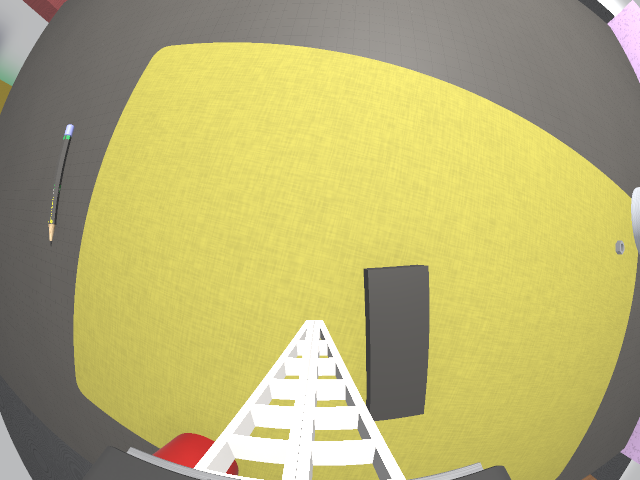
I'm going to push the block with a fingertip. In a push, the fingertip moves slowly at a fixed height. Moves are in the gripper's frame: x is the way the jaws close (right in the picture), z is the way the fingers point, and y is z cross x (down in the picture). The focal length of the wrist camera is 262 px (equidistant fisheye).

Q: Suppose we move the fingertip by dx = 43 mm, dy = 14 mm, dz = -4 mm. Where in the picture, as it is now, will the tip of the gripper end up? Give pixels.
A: (388, 345)

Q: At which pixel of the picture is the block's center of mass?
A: (396, 345)

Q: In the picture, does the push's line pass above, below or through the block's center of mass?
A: Through it

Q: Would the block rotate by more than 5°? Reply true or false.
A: false

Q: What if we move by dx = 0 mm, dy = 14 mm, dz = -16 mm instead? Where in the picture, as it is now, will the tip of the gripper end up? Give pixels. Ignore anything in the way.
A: (314, 360)

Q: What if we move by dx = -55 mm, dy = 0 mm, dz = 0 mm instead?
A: (224, 322)

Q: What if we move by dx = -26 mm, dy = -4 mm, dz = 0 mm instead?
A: (269, 319)
